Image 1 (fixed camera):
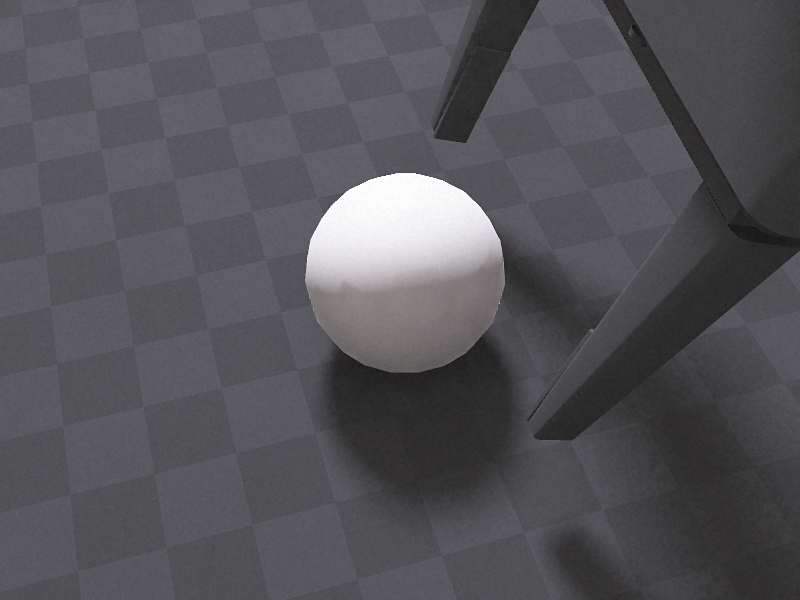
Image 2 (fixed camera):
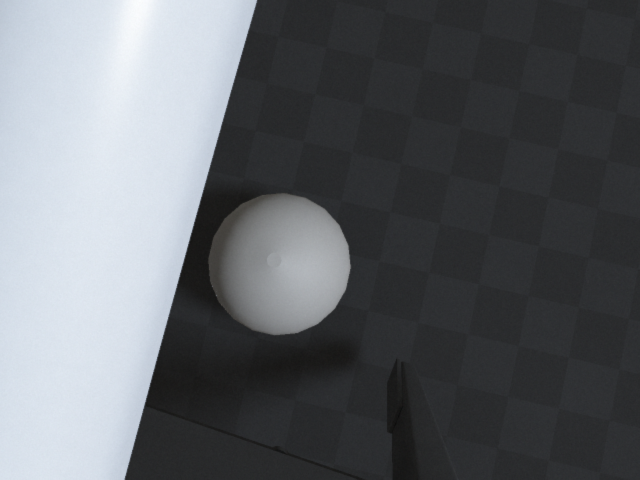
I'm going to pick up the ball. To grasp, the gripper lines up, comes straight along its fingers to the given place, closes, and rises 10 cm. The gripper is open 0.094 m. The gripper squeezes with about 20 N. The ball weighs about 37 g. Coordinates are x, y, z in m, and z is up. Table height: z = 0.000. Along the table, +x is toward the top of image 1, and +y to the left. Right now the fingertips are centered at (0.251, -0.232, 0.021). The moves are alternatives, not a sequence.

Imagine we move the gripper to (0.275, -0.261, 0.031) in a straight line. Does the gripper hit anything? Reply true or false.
false

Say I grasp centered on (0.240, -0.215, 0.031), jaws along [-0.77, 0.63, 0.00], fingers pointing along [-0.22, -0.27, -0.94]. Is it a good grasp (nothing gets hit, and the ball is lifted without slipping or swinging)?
Yes

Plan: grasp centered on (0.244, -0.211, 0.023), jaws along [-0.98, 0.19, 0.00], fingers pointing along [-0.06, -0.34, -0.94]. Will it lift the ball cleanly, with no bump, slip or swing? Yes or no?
Yes

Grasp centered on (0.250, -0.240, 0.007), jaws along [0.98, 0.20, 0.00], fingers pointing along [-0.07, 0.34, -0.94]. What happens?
The fingers miss it, and close on air.

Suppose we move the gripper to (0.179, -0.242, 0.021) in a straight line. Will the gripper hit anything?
Yes

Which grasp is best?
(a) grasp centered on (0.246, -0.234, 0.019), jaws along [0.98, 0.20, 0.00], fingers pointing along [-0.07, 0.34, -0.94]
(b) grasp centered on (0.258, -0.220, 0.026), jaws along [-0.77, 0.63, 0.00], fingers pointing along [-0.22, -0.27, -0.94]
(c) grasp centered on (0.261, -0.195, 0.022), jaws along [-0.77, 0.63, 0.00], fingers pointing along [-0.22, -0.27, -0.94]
(b)
